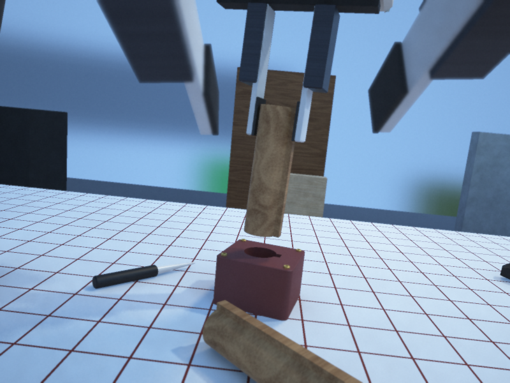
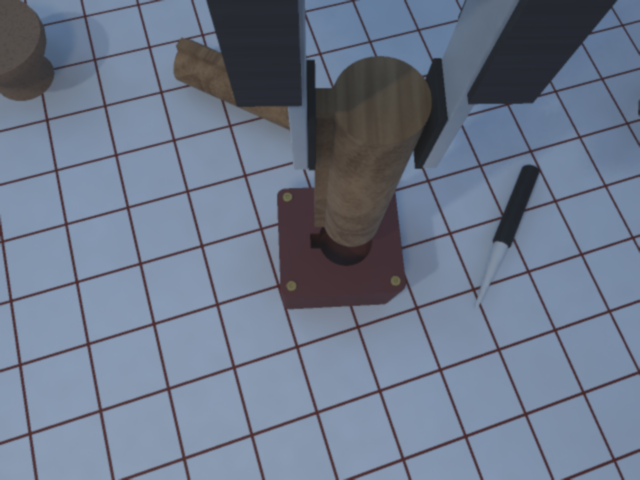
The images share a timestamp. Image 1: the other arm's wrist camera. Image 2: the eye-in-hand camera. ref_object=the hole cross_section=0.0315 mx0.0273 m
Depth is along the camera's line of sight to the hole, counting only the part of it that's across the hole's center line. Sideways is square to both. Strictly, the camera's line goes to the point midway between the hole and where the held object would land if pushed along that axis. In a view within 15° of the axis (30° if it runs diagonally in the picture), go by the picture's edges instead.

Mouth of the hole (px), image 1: (260,252)
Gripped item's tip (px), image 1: (259,232)
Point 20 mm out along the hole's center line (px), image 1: (262,229)
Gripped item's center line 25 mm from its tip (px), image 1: (263,202)
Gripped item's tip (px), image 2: (351,219)
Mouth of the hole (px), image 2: (345,239)
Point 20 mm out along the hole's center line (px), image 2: (350,227)
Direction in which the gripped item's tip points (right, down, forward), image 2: [-0.01, 0.27, 0.96]
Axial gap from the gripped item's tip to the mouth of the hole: 18.2 mm
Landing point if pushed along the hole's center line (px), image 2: (347,231)
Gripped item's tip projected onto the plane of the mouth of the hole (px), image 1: (257,253)
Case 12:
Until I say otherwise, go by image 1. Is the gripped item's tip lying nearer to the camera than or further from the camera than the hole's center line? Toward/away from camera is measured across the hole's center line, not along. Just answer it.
Nearer
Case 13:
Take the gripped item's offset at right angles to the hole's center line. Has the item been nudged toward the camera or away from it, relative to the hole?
Toward it
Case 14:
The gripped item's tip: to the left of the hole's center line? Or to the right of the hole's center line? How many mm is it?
Left, 2.2 mm
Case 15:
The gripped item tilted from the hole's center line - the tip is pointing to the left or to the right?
Left
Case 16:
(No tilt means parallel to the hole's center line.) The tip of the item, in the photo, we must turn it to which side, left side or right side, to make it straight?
right
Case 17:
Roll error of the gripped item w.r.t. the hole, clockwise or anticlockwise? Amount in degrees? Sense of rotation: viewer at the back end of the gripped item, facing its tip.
Clockwise, 2°
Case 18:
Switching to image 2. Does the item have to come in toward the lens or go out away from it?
in
